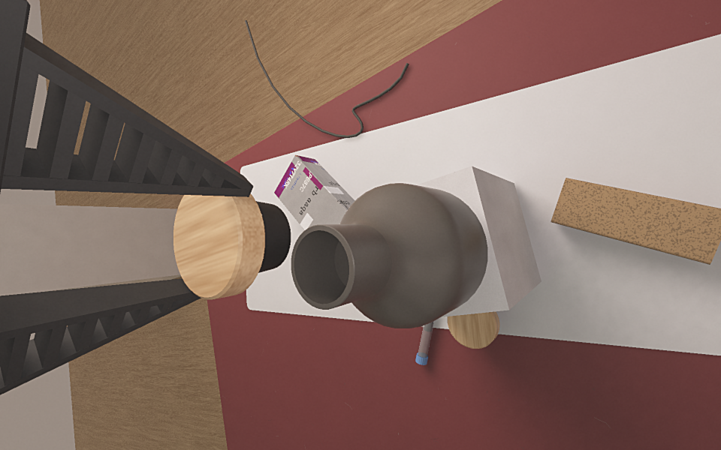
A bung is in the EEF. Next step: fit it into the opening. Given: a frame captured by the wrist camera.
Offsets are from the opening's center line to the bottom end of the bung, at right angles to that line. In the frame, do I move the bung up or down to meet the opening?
down
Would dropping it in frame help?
Yes
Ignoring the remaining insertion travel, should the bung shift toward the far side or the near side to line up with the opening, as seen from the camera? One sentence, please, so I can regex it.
It should shift toward the near side.
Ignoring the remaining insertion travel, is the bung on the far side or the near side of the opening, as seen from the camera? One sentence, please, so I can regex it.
It is on the far side.
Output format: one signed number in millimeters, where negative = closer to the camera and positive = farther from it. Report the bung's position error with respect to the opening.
17.3
